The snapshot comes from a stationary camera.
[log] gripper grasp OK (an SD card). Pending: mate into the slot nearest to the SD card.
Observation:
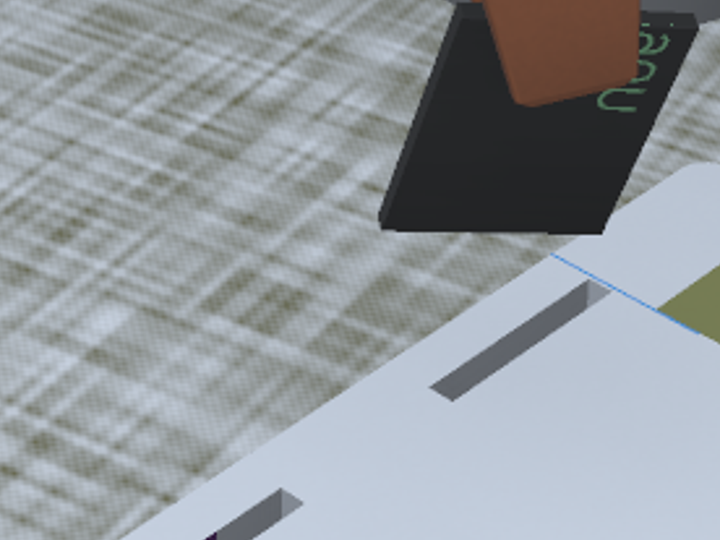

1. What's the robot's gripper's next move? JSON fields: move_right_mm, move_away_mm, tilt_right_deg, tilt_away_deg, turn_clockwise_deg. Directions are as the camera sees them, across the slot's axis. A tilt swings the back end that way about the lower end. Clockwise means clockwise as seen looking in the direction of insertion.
{"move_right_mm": 3.8, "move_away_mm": -6.3, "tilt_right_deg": -14, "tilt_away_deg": 13, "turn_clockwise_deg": -35}
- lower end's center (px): (490,226)
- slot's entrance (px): (522,338)
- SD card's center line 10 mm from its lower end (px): (516,164)
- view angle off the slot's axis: 52 degrees
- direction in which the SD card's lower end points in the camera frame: [-0.28, 0.61, 0.74]

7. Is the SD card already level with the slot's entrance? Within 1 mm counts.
no
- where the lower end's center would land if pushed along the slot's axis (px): (487,299)
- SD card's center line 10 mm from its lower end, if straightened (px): (493,146)
